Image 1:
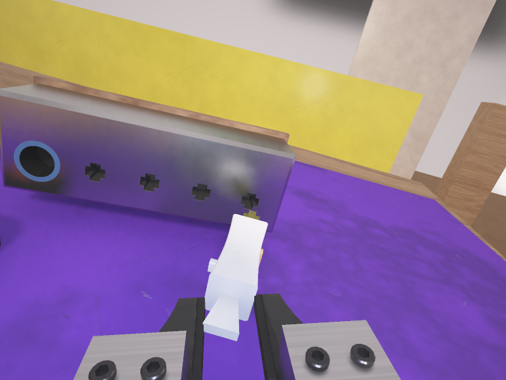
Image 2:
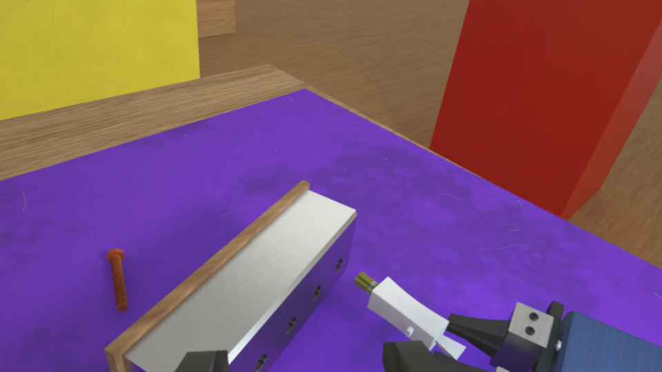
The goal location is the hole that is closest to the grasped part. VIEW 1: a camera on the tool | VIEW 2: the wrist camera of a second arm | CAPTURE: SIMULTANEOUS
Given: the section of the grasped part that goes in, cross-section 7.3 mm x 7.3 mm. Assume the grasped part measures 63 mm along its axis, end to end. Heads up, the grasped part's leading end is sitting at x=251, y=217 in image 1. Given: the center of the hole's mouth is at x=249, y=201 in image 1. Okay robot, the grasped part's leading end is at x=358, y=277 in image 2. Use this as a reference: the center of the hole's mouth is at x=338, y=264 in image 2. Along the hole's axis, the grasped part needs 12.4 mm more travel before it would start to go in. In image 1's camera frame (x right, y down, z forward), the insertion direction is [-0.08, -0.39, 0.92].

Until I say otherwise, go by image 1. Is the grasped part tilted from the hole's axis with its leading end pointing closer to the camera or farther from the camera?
Farther
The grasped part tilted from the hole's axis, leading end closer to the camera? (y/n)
No
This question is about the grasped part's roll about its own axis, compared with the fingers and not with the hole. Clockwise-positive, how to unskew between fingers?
-12°
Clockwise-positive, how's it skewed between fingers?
+12°
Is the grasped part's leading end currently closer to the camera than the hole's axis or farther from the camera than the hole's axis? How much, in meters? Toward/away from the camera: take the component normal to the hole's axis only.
Farther, 0.002 m
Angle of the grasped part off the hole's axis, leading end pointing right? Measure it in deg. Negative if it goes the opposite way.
13
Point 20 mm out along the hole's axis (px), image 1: x=254, y=221
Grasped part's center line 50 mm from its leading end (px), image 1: x=229, y=295
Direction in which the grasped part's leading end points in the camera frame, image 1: [0.15, -0.38, 0.91]
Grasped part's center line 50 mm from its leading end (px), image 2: x=436, y=336
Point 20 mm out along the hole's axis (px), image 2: x=371, y=280
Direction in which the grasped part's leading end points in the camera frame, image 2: [-0.73, -0.49, 0.47]
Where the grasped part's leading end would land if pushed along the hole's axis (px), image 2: x=338, y=267
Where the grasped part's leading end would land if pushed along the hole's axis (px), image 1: x=248, y=205
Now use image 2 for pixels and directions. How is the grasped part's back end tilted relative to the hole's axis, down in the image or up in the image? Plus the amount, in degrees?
Down, 11°
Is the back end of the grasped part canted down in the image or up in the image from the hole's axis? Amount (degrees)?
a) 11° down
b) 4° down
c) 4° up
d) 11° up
a
